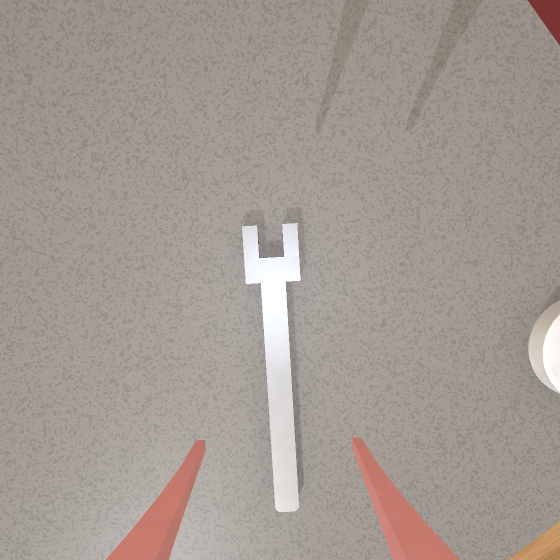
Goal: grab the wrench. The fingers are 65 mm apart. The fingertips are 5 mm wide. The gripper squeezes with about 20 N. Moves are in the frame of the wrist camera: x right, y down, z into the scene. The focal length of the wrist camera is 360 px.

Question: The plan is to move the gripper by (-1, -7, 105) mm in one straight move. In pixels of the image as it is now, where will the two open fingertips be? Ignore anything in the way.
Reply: (233, 369) and (321, 368)

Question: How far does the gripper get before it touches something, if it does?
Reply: All the way

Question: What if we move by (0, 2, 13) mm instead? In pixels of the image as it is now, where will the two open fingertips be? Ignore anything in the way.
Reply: (211, 435) and (346, 433)

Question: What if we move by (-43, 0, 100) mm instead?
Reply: (175, 381) and (265, 379)

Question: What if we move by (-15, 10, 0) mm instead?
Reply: (172, 466) and (319, 463)

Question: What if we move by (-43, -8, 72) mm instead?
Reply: (161, 380) and (262, 379)
